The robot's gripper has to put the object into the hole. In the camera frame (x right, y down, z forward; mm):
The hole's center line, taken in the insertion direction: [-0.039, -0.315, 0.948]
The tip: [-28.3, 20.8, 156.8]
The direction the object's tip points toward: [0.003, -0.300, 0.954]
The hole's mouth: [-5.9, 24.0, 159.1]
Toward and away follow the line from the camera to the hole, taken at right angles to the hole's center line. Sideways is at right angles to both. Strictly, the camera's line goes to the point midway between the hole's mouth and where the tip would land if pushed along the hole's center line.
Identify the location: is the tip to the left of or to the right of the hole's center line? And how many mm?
Left, 23 mm
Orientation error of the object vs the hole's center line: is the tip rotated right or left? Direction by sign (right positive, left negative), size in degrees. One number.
3
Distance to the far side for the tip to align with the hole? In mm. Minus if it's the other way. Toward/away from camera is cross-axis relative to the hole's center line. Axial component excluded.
0
